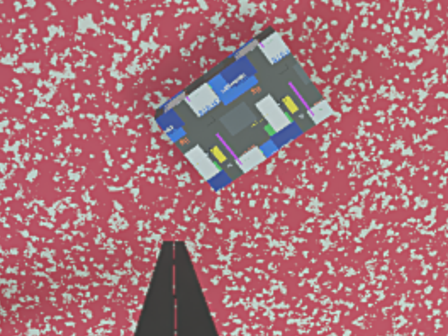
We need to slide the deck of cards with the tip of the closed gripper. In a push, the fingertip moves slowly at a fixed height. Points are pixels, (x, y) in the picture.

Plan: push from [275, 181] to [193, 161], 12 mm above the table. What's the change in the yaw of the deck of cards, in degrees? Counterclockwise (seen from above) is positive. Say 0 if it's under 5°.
-27
